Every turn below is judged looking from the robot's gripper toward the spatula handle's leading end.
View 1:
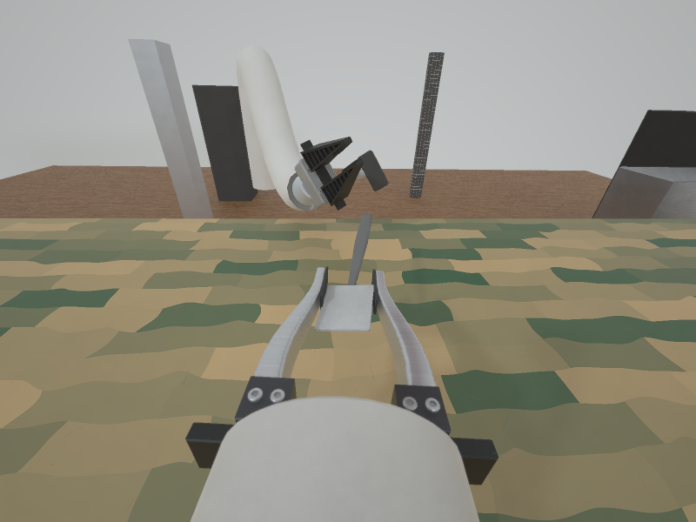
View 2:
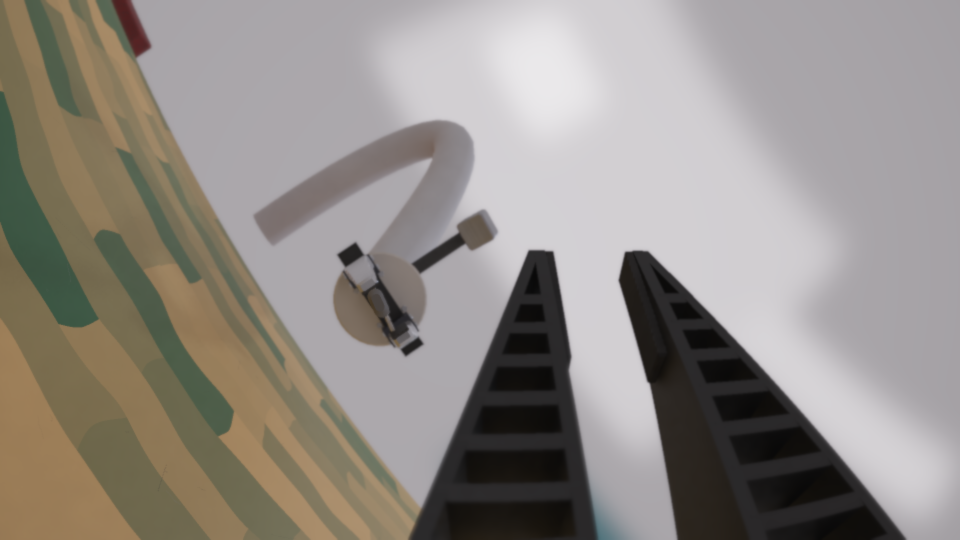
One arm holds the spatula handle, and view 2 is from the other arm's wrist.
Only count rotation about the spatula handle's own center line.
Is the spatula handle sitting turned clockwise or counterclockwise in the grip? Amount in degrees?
9° counterclockwise
